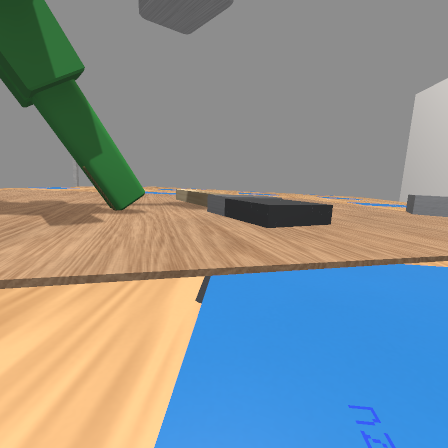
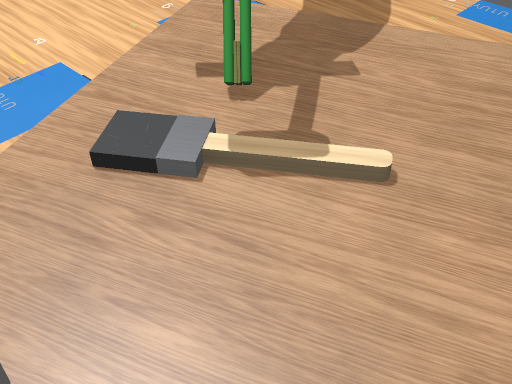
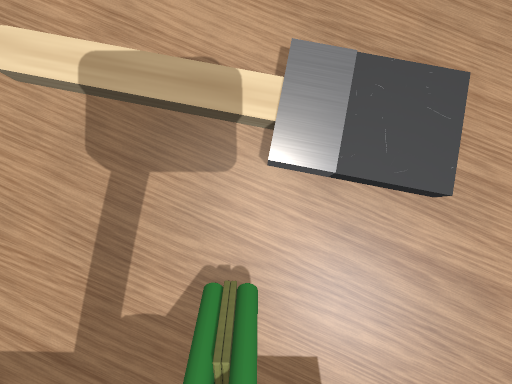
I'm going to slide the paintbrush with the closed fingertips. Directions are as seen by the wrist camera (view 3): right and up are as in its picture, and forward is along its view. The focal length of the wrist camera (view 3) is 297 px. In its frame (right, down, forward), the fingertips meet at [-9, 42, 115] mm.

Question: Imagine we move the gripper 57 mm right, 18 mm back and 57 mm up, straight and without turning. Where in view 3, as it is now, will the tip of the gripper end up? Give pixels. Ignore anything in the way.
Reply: [400, 145]

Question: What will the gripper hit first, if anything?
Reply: Nothing

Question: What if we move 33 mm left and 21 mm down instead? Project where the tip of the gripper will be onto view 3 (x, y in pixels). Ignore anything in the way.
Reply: [147, 355]
